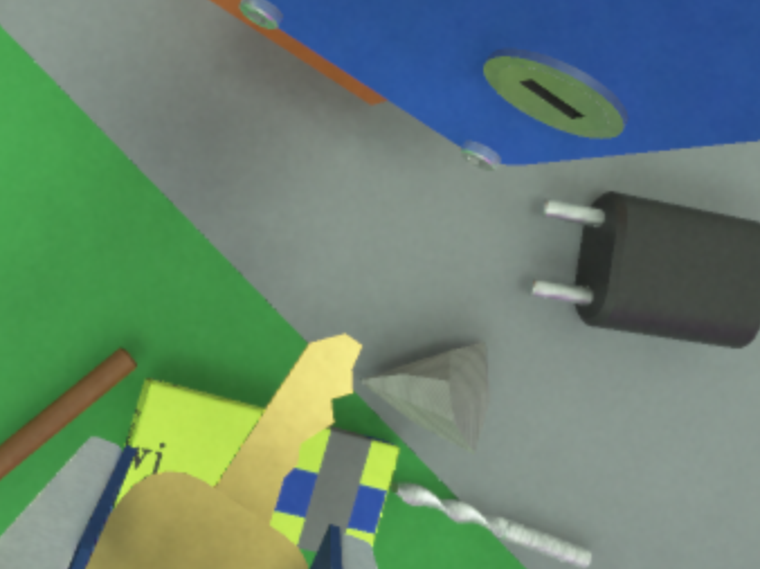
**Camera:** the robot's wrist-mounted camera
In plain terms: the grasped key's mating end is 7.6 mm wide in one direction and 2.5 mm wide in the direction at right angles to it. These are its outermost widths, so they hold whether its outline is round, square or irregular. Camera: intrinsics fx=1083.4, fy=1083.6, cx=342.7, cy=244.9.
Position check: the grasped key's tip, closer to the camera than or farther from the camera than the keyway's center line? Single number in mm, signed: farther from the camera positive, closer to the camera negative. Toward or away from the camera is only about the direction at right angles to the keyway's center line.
2
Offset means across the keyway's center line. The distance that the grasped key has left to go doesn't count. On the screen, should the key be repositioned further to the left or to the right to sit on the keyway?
It should be repositioned further to the right.
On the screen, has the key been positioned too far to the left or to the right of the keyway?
It has been positioned too far to the left.
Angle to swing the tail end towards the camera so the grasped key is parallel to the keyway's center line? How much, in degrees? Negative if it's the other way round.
-6
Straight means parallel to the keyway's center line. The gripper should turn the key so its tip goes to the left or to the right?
So the tip goes to the left.
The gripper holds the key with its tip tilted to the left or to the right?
The tip is tilted to the right.
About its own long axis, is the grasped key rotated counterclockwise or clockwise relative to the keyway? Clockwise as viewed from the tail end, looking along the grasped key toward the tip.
counterclockwise
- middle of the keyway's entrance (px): [552, 99]
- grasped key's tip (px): [351, 340]
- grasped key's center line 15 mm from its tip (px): [277, 454]
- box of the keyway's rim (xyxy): [518, 78, 586, 118]
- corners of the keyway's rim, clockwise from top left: [518, 81], [531, 78], [586, 116], [571, 118]
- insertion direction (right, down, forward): [0.46, -0.87, 0.15]
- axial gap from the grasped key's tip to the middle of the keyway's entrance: 35 mm
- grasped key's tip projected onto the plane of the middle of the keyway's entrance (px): [489, 75]
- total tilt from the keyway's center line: 8 degrees
